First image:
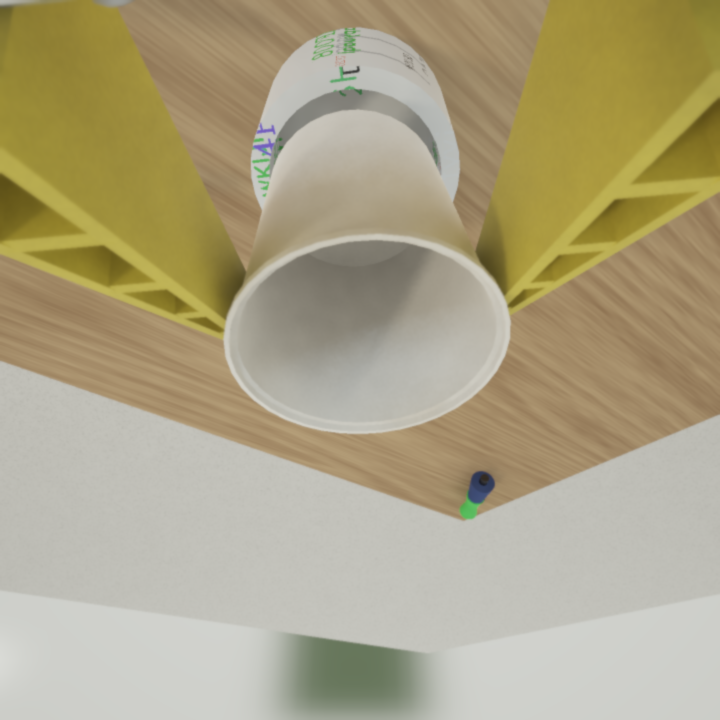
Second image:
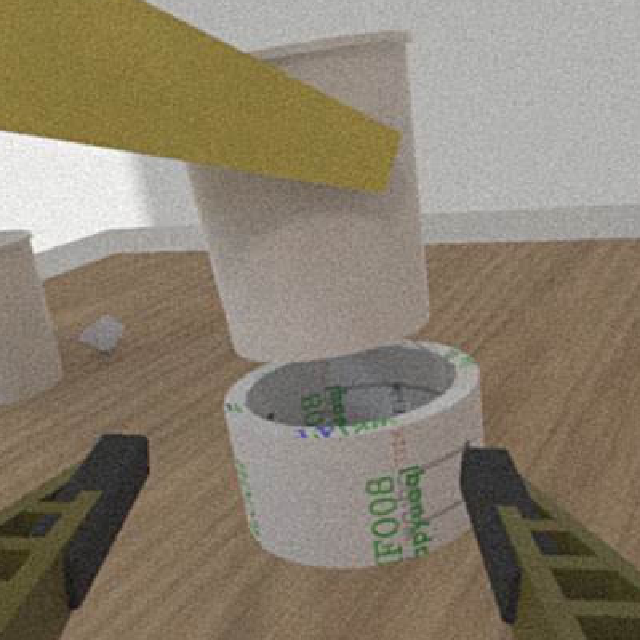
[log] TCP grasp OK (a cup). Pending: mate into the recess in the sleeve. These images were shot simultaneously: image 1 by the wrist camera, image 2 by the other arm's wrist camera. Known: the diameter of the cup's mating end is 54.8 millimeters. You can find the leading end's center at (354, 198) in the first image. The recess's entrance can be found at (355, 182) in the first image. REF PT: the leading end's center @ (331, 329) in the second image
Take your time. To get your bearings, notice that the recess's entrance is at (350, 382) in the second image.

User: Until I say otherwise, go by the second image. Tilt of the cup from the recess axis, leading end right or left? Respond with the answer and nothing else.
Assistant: right
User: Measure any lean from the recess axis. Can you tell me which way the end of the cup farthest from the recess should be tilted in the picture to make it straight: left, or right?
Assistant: Right
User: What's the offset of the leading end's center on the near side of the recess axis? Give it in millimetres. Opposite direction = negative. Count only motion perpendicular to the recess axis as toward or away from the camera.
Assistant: 0
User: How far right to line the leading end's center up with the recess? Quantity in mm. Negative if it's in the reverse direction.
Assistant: +3
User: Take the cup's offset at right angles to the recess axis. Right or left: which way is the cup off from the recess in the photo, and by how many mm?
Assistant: Left, 3 mm
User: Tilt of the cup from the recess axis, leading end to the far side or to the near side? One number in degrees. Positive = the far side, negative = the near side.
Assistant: -3
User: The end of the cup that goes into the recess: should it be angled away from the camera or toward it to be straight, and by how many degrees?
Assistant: Away from the camera, 3°
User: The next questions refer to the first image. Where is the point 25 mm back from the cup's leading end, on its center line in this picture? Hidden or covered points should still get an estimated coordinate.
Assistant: (358, 242)
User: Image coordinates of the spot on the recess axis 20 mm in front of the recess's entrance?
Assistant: (355, 213)
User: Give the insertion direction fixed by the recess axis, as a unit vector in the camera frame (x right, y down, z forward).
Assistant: [0.00, -0.76, 0.65]
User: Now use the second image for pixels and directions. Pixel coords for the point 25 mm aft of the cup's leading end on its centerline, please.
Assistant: (315, 239)
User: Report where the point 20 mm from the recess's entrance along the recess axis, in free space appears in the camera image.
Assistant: (340, 315)
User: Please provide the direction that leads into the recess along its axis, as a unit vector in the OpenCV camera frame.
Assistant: [0.13, 0.90, 0.41]
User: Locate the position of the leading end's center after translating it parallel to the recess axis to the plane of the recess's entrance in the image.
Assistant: (339, 384)
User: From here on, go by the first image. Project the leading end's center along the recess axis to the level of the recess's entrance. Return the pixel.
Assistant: (355, 173)
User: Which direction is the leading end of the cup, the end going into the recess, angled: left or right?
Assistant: left
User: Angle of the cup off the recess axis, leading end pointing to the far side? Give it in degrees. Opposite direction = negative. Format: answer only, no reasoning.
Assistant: +1
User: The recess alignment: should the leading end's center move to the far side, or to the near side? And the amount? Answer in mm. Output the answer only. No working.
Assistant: far side, 3 mm
